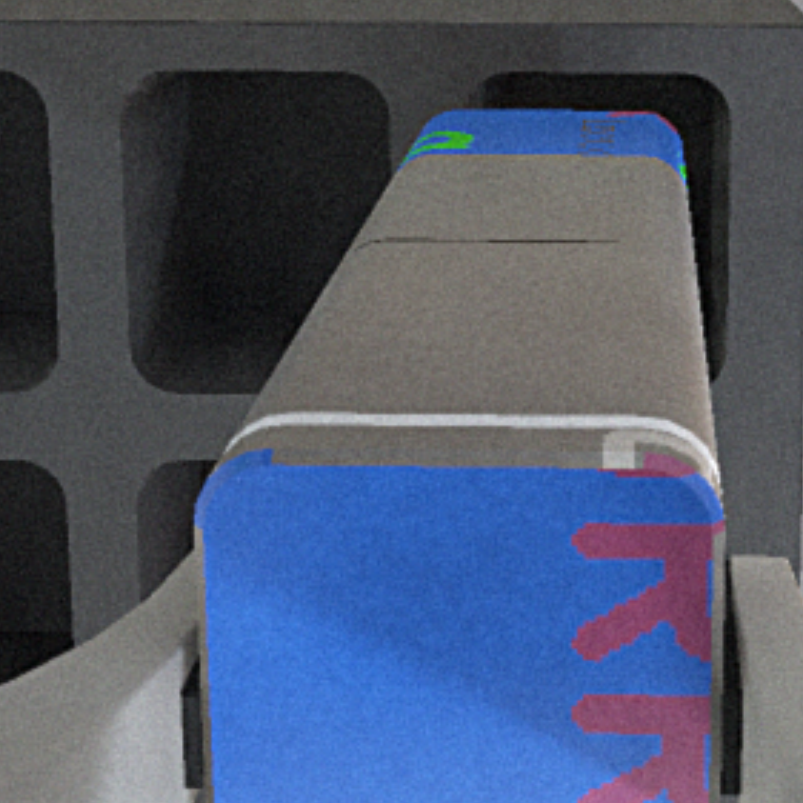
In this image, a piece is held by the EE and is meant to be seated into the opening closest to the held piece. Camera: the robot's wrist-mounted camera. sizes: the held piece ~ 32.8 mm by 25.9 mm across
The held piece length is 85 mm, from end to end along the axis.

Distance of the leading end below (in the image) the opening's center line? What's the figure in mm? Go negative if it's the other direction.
1
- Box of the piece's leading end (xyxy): [424, 114, 676, 423]
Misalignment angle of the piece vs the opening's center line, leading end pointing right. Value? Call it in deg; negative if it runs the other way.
1
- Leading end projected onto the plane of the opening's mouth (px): [554, 241]
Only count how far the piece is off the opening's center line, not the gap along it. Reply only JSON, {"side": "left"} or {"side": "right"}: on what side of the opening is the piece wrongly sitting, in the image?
{"side": "left"}
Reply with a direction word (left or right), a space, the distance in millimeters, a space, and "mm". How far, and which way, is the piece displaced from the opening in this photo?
left 4 mm
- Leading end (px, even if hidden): [550, 271]
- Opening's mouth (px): [596, 236]
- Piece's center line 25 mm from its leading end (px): [534, 357]
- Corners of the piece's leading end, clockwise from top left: [424, 114], [676, 116], [672, 423], [428, 421]
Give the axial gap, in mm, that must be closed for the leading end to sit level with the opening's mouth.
Can't tell exactly from nearly end-on: about 3 to 22 mm. A side view would help.
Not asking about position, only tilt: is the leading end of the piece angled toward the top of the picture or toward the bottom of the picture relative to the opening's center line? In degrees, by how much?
1° up
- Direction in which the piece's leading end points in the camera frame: [0.01, -0.18, 0.98]
